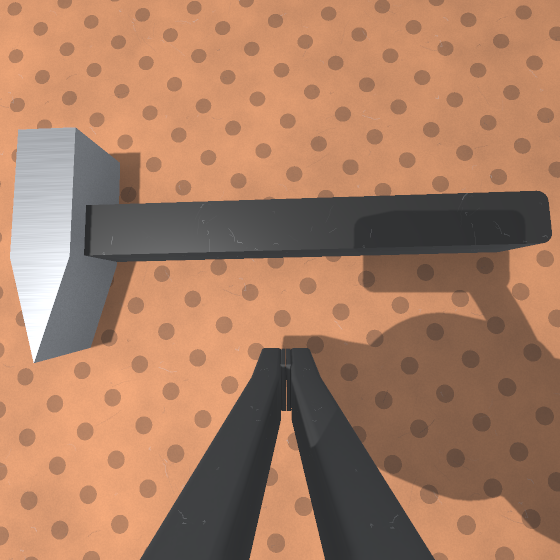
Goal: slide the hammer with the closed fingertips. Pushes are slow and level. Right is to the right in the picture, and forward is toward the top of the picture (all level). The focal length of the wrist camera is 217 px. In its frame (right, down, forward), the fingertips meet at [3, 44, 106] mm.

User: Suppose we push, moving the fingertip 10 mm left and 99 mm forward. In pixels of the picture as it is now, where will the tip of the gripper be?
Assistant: [266, 174]

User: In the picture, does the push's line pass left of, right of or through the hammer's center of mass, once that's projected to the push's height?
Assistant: Right of it

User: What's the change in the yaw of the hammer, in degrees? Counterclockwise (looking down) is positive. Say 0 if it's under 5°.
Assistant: 28
